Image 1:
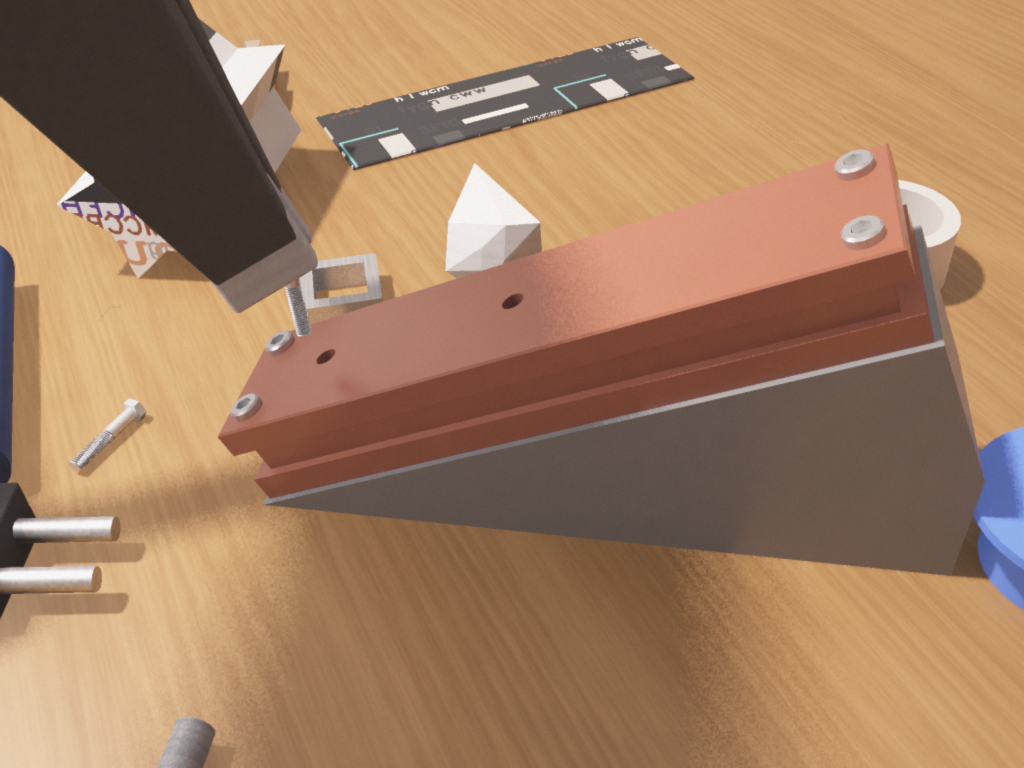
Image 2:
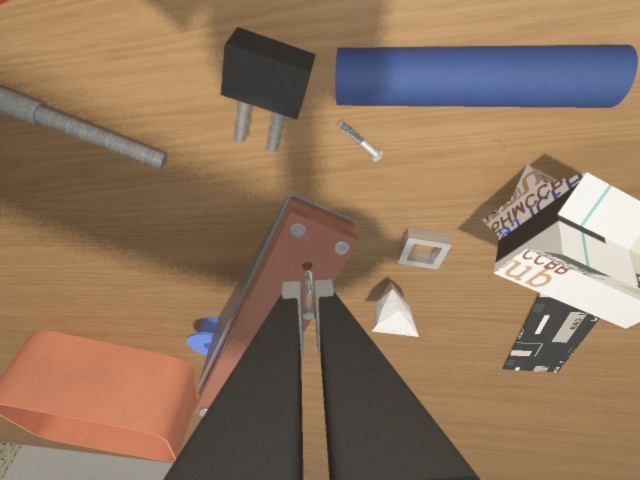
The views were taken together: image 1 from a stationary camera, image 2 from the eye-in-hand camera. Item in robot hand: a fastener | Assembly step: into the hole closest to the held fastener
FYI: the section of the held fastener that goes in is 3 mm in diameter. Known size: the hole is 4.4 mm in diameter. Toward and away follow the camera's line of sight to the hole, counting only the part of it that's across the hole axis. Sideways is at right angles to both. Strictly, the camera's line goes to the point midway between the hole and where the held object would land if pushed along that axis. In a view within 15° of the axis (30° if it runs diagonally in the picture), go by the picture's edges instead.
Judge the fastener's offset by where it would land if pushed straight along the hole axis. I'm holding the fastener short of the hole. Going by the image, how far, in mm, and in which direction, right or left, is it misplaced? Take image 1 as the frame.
1 mm, left
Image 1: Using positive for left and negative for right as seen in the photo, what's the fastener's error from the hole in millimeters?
+1 mm
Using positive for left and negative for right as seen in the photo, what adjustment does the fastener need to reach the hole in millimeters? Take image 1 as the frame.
-1 mm
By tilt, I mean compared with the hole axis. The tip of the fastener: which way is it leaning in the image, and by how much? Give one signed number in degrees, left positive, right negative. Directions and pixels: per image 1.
20°
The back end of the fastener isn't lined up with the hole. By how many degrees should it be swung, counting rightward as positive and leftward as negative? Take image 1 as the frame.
-20°
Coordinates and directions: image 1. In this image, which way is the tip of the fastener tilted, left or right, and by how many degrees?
Left, 20 degrees
